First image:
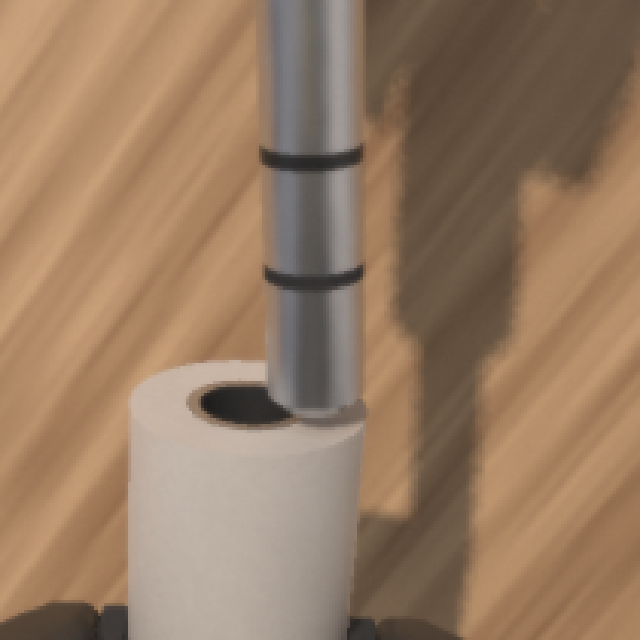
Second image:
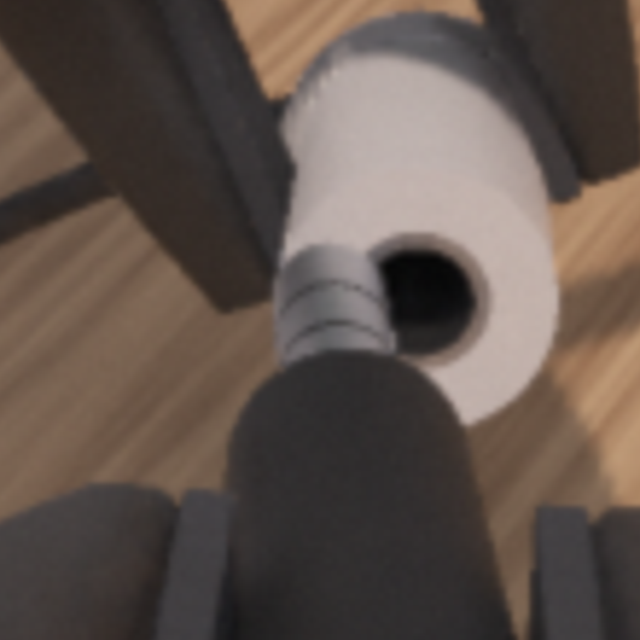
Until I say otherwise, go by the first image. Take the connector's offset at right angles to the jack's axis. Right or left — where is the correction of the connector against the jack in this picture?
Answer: Left
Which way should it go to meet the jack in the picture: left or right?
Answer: Left
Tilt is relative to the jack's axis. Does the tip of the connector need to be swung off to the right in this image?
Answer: No.
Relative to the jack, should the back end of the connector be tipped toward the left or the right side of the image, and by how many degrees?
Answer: Toward the right side, 5 degrees
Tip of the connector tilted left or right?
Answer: Right
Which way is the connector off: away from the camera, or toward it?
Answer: toward
